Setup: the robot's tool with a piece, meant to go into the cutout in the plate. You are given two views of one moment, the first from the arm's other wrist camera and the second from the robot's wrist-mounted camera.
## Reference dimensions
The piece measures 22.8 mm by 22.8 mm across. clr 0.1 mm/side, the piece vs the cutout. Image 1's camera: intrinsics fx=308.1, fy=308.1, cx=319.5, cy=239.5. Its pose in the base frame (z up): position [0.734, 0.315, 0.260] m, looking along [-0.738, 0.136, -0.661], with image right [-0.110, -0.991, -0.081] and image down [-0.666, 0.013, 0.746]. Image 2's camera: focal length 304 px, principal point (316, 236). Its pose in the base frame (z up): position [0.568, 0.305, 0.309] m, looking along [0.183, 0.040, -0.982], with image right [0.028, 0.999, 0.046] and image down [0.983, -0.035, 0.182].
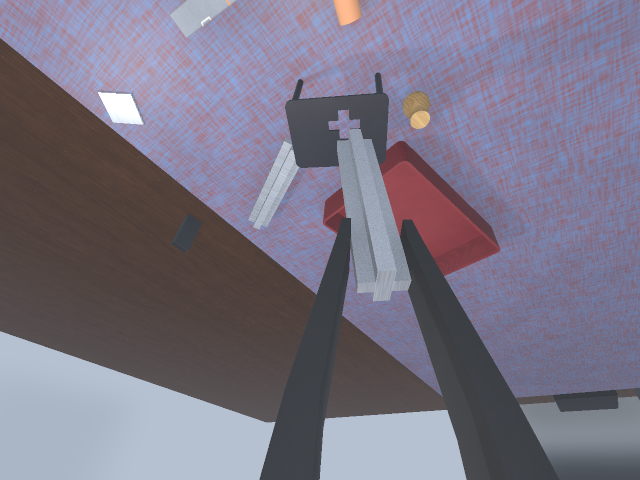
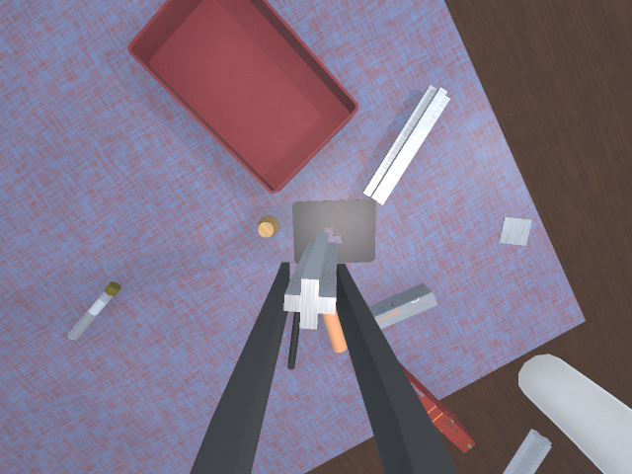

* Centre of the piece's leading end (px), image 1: (353, 144)
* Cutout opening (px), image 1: (344, 125)
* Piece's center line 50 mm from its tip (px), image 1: (363, 191)
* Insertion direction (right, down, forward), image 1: [0.08, -0.75, 0.66]
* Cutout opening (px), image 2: (329, 240)
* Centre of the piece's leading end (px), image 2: (322, 246)
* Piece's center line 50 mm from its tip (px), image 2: (318, 263)
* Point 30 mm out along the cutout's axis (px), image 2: (332, 248)
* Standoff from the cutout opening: 26 mm
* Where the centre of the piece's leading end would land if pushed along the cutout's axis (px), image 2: (320, 240)
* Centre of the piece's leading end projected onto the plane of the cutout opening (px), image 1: (354, 125)

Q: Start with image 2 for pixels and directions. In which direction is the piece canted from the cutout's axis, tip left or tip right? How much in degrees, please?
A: Right, 7 degrees

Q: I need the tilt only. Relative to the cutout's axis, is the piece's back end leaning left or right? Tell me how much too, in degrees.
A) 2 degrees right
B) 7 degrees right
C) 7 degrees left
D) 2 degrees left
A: C

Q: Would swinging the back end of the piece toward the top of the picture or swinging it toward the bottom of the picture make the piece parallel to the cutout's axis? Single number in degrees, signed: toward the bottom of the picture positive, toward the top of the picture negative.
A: 0

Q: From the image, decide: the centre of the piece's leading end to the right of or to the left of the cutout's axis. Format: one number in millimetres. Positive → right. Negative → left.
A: -7

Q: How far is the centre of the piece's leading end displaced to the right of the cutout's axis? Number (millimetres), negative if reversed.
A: -7

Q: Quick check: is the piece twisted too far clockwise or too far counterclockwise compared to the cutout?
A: clockwise
